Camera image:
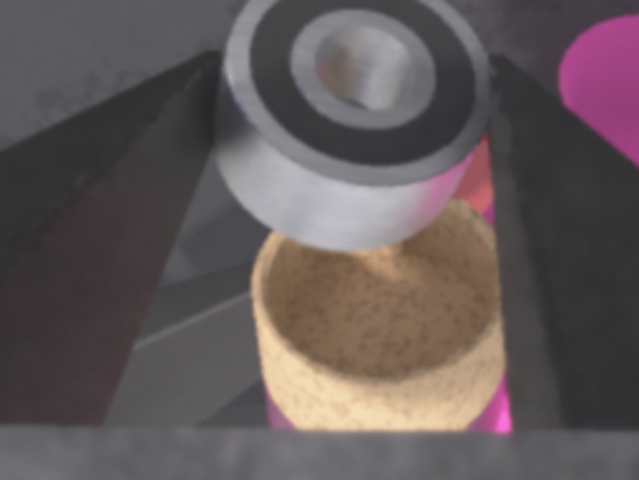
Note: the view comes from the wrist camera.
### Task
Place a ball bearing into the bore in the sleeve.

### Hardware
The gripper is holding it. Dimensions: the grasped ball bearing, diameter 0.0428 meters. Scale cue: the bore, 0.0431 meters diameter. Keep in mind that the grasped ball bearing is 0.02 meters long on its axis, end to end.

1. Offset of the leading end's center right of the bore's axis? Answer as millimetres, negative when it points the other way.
-7

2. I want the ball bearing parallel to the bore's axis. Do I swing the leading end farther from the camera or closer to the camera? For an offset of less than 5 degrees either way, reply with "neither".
Closer

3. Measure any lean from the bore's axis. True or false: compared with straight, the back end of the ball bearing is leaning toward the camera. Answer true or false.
true

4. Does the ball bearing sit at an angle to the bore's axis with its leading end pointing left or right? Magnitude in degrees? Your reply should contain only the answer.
Left, 14 degrees

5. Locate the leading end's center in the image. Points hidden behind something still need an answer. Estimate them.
(339, 135)

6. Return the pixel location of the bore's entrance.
(382, 271)

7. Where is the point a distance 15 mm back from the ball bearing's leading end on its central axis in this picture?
(358, 83)

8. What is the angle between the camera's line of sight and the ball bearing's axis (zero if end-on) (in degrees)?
35 degrees

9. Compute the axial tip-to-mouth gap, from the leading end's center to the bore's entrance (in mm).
34 mm

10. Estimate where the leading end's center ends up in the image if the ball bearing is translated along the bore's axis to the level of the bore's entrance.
(347, 271)

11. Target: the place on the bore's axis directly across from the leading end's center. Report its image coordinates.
(378, 135)
